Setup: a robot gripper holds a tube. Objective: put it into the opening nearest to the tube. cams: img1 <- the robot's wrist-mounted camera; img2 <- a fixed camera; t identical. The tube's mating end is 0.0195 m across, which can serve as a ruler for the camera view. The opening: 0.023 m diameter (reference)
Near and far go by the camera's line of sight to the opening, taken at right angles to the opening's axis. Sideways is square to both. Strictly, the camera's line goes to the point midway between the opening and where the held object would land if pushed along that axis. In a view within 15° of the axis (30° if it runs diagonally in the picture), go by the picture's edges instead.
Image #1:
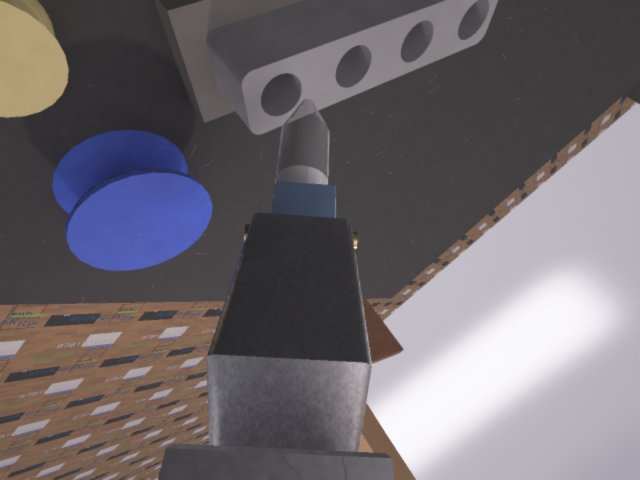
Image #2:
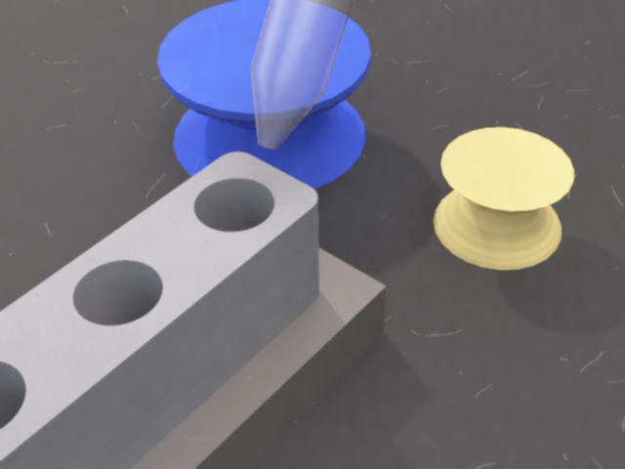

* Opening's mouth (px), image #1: (281, 95)
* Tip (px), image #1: (307, 103)
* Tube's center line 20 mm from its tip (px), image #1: (305, 138)
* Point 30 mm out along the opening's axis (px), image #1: (313, 131)
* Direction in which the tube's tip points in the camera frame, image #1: [0.04, -0.88, 0.47]
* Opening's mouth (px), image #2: (234, 204)
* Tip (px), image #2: (267, 146)
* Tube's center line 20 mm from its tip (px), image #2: (290, 71)
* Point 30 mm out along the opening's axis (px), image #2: (225, 118)
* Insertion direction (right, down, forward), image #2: [0.02, 0.72, 0.69]
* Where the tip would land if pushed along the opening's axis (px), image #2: (272, 223)
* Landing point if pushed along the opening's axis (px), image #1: (277, 70)

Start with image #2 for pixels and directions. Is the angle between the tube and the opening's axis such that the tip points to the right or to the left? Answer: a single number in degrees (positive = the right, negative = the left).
-21

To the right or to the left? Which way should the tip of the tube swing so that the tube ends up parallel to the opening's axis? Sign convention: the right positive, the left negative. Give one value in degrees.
21

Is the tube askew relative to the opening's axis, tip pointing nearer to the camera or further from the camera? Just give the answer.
Nearer

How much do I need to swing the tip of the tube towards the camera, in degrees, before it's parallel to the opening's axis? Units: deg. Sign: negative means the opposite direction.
-28

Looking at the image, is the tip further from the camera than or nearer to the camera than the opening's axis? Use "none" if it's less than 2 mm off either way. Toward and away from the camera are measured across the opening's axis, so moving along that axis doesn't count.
Nearer

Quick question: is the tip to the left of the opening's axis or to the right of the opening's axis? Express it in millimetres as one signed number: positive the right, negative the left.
10.2

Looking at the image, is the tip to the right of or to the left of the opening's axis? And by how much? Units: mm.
10.2 mm right

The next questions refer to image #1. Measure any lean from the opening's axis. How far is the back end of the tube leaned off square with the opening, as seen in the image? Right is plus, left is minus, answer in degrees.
-31°
